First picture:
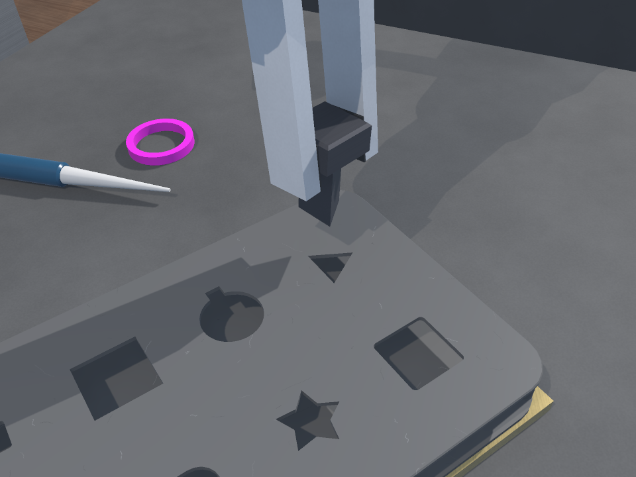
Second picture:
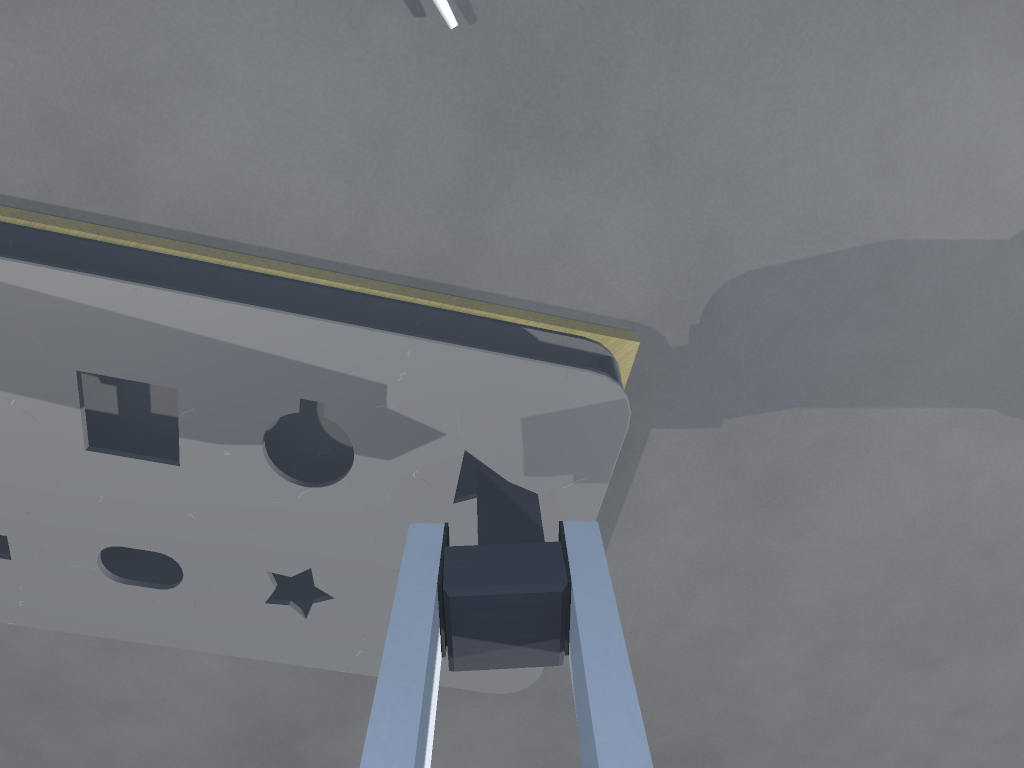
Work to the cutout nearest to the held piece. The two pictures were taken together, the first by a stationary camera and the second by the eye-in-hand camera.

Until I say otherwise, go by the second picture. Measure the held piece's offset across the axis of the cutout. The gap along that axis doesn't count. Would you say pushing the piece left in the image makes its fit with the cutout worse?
No
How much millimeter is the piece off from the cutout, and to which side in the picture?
4.6 mm to the right
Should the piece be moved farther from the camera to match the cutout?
Yes
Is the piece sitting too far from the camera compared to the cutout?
No
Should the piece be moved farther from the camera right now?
Yes
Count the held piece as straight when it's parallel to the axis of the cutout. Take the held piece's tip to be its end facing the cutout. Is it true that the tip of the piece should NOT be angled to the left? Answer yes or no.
yes
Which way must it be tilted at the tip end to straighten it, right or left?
right
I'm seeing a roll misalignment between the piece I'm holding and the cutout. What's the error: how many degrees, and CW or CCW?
12.2° CCW
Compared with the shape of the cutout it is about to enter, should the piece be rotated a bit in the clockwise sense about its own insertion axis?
Yes
